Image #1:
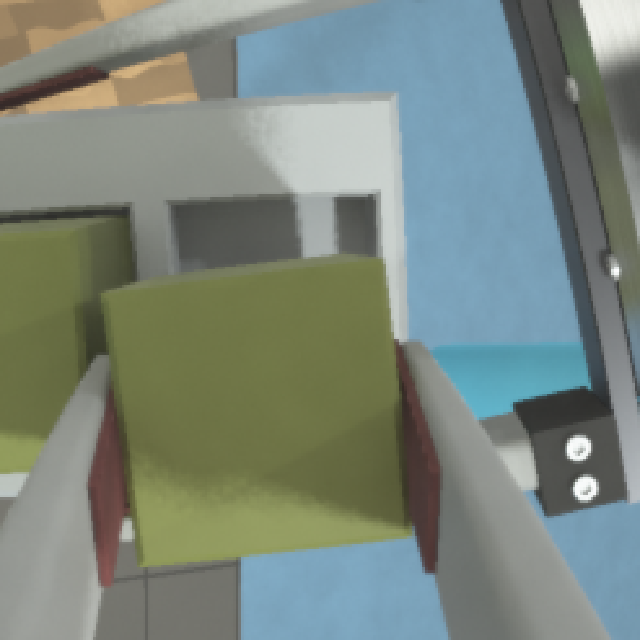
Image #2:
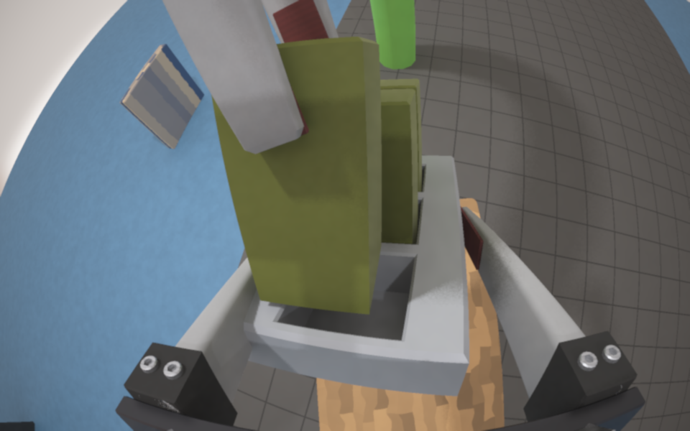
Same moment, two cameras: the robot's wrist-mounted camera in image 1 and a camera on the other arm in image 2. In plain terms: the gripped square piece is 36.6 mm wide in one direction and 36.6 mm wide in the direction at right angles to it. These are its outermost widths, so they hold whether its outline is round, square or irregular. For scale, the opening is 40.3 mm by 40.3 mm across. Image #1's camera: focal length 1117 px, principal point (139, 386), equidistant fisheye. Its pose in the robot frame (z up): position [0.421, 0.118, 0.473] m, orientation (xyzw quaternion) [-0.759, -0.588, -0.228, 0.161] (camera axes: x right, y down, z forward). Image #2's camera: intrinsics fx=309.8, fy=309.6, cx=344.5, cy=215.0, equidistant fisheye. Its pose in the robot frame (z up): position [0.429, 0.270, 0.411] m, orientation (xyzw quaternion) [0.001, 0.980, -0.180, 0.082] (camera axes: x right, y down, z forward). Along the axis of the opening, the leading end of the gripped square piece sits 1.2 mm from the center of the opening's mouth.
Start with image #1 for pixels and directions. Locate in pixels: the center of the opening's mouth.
(277, 302)

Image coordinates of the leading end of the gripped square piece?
(261, 357)

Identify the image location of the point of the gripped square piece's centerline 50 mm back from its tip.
(260, 390)

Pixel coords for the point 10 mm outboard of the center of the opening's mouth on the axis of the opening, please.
(278, 307)

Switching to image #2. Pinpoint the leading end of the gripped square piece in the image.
(326, 273)

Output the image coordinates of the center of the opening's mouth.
(351, 286)

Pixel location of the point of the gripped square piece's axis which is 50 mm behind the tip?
(311, 138)

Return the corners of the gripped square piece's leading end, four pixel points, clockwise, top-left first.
(296, 243), (378, 249), (366, 313), (265, 301)

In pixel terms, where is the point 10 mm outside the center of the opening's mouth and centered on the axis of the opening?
(348, 264)

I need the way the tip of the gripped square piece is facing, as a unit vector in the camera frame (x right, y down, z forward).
[0.05, 0.86, 0.50]

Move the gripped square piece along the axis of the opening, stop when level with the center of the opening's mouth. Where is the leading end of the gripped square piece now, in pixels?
(326, 276)

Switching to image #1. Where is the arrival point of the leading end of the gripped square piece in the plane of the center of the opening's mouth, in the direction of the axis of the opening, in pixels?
(261, 356)

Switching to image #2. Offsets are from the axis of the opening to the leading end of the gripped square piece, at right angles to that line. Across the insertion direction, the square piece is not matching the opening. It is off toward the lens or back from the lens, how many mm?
Back from the lens, 7.4 mm.

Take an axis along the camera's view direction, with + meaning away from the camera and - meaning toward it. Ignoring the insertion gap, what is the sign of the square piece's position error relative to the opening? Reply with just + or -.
+

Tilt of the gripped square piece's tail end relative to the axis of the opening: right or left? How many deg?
right, 3 degrees

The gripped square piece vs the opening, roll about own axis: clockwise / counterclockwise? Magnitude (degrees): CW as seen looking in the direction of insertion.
counterclockwise, 4 degrees

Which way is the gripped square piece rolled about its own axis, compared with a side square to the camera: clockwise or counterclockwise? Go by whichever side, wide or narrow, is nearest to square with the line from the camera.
clockwise

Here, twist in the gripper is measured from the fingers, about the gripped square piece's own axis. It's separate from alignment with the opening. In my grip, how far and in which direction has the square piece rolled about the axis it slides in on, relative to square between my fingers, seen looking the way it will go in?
4° counterclockwise
